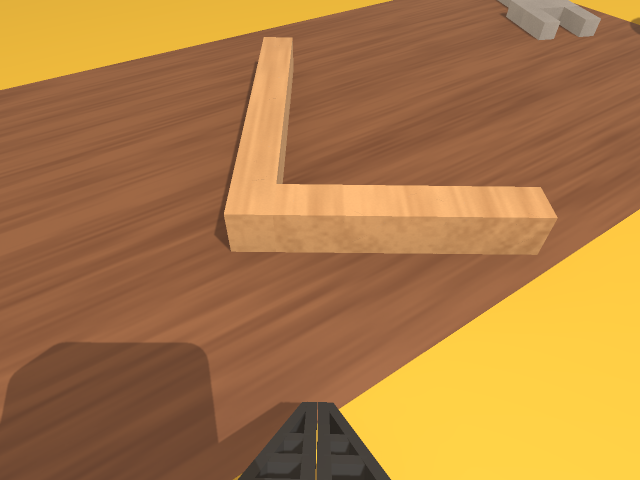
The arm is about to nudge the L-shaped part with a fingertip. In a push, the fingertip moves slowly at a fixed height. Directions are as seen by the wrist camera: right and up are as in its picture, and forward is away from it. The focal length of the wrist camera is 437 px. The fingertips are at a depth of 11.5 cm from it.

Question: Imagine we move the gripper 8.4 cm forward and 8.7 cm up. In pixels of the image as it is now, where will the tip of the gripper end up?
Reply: [318, 148]

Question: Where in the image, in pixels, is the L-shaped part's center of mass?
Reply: [315, 153]

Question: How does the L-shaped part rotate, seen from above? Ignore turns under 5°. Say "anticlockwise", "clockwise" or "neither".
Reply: neither
